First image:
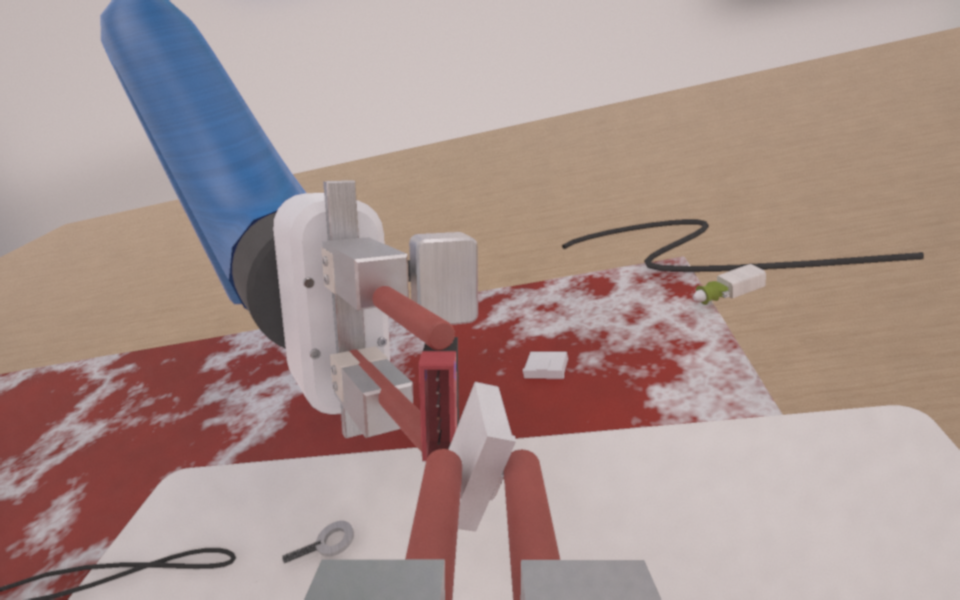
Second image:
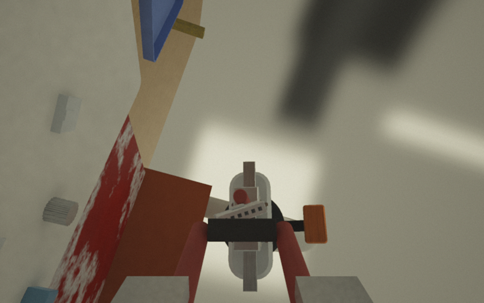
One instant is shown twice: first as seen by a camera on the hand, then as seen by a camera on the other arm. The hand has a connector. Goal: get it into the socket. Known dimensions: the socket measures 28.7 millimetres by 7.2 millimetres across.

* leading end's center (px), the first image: [470, 424]
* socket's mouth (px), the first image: [437, 414]
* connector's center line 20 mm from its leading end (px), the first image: [479, 475]
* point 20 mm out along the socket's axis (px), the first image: [431, 451]
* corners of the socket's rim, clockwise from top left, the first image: [423, 369], [448, 369], [450, 457], [426, 457]
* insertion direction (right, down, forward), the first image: [0.01, -0.27, 0.96]
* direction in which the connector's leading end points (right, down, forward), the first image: [-0.13, -0.43, 0.89]
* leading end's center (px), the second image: [243, 214]
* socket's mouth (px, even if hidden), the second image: [241, 231]
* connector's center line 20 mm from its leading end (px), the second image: [237, 213]
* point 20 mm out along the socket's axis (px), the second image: [241, 232]
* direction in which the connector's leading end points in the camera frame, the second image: [0.17, -0.17, -0.97]
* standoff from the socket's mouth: 7.2 mm
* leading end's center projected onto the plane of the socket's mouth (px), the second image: [243, 213]
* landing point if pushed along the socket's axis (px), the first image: [470, 412]
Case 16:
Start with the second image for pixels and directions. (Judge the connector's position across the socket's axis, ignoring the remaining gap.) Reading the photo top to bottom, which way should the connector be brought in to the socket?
Toward the bottom
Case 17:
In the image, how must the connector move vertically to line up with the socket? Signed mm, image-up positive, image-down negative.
-9.8 mm
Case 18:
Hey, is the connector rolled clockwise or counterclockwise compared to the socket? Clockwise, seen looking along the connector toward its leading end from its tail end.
clockwise
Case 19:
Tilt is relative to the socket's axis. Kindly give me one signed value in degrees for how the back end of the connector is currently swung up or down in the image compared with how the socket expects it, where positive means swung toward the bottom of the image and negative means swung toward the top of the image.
-7.8°
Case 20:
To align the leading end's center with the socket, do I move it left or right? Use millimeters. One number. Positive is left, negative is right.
0.7
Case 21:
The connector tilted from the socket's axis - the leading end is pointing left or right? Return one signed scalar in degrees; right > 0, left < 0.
9.8
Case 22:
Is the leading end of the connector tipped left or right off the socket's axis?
right
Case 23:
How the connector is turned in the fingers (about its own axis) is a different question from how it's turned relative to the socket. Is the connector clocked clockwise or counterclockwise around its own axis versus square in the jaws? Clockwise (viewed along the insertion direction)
clockwise
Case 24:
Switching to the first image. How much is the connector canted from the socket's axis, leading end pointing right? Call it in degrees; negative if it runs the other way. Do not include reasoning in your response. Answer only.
-8.8
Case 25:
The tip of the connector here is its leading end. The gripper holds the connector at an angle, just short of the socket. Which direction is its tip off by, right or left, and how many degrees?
Left, 8.8 degrees
